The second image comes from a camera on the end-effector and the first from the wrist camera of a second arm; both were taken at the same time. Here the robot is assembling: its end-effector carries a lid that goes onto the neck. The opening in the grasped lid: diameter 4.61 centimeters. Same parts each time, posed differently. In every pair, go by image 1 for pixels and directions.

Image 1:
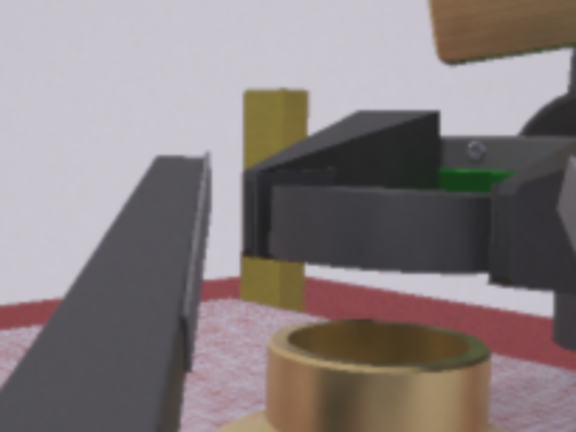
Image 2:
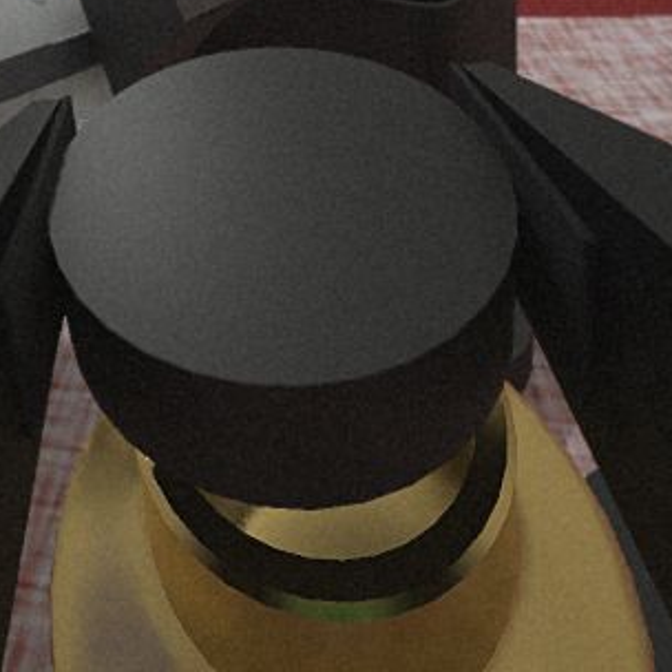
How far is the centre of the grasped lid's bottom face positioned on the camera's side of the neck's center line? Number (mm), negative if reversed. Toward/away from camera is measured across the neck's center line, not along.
+1.3

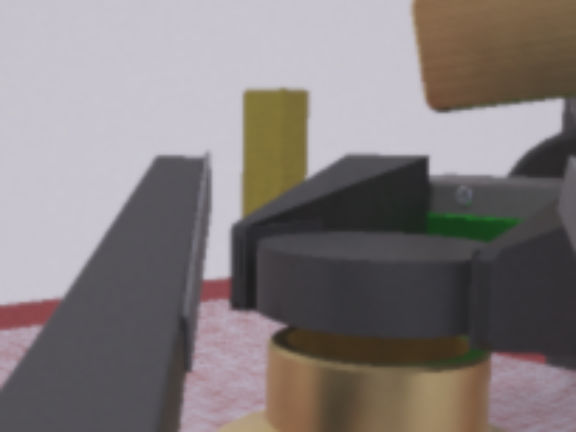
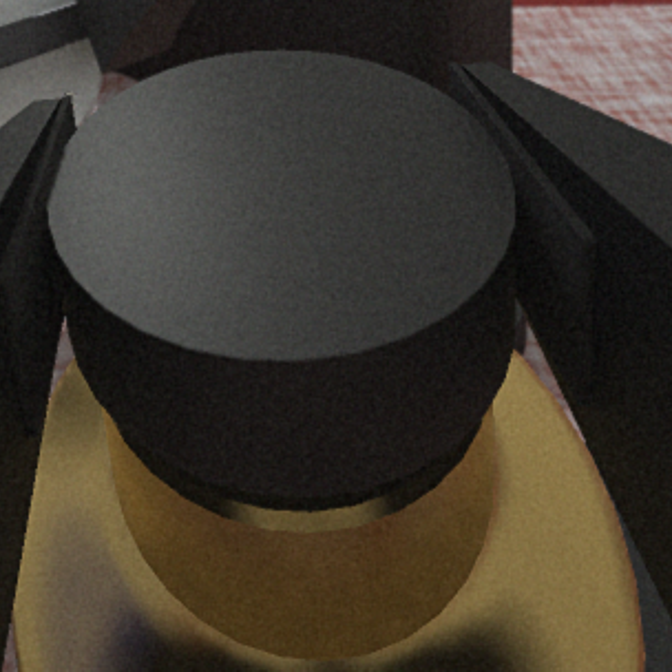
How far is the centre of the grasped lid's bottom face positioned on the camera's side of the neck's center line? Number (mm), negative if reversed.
0.0

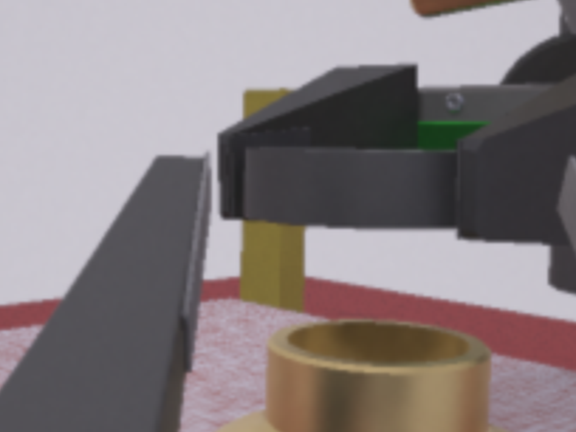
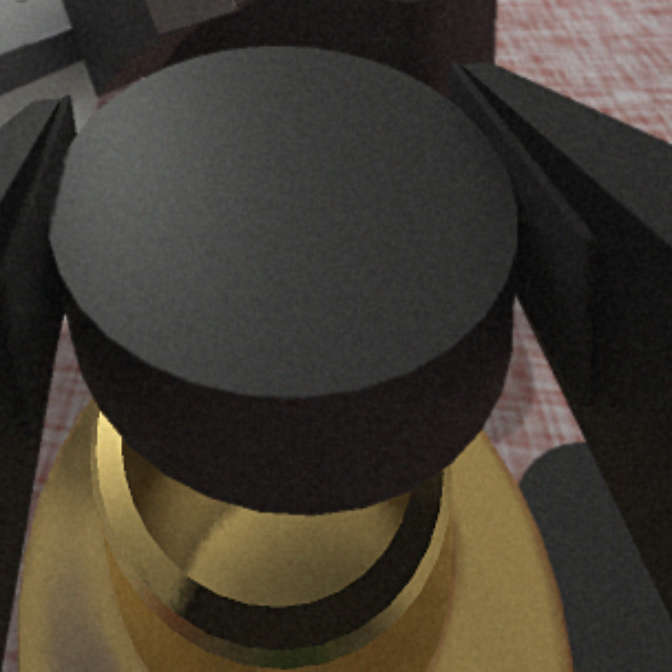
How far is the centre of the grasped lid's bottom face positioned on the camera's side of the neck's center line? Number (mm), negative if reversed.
-1.8

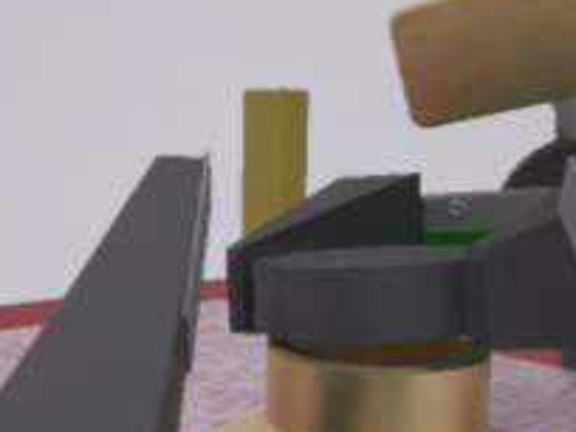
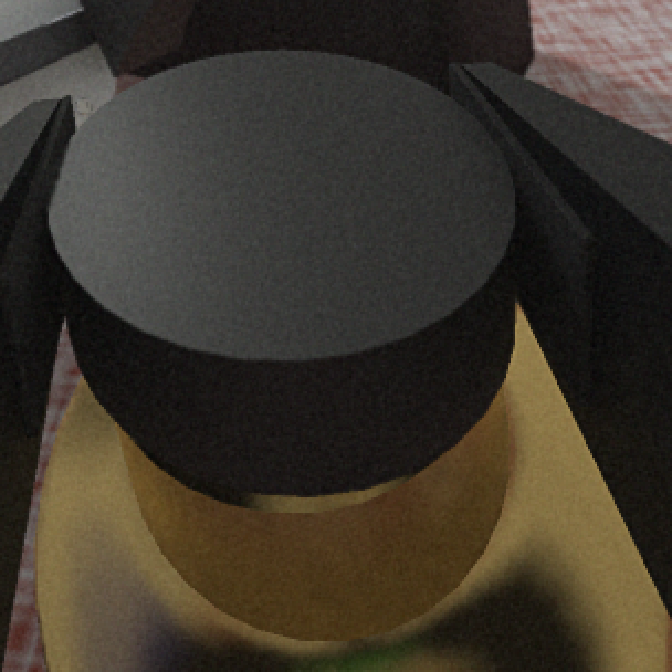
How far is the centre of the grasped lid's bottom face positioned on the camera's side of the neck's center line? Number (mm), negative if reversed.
0.0

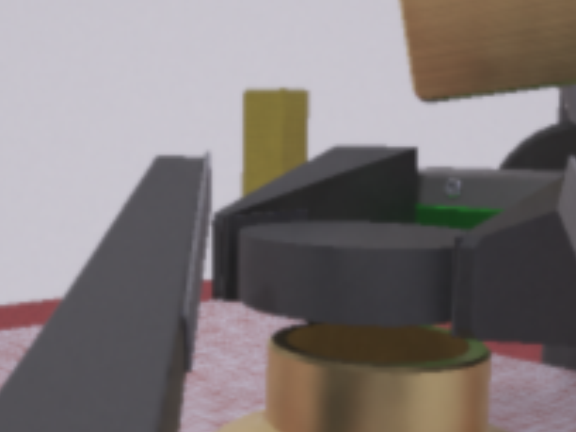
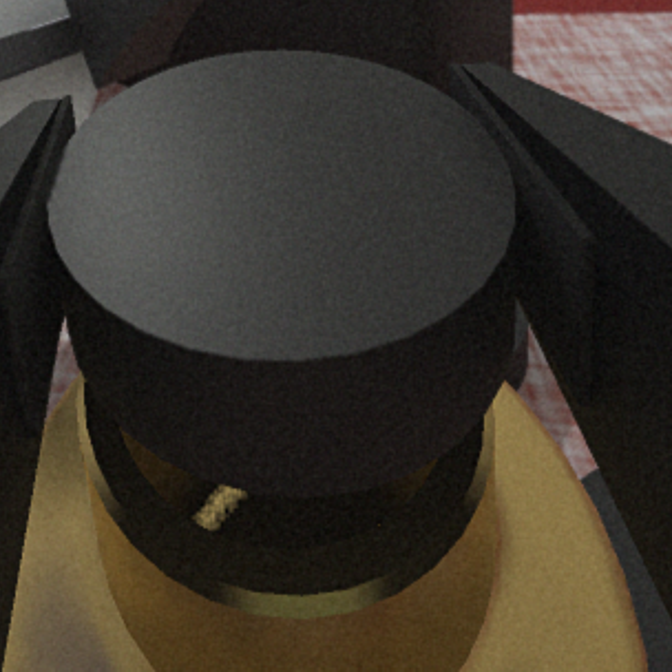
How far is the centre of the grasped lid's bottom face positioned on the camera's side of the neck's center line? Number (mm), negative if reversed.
+2.8
